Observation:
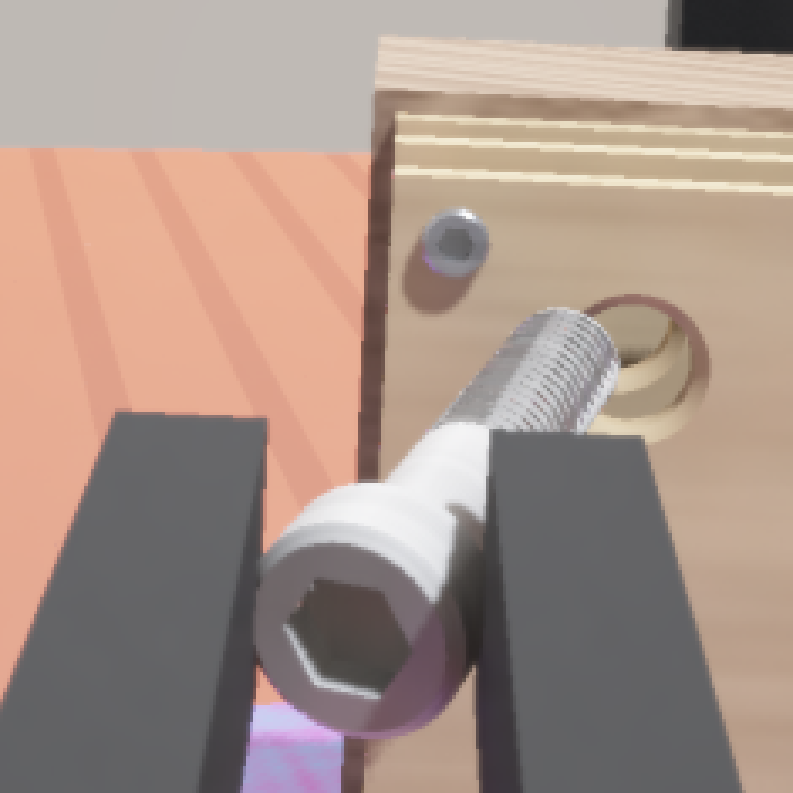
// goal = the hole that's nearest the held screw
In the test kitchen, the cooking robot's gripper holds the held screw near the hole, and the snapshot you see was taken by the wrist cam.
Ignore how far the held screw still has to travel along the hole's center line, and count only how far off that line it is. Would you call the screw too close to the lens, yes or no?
Yes

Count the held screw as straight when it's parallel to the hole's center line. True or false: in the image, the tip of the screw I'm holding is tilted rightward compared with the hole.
True

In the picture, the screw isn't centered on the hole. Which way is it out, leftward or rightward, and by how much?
Leftward, 5.3 mm

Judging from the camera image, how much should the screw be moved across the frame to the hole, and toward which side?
5.3 mm toward the right

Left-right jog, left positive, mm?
-5.3 mm
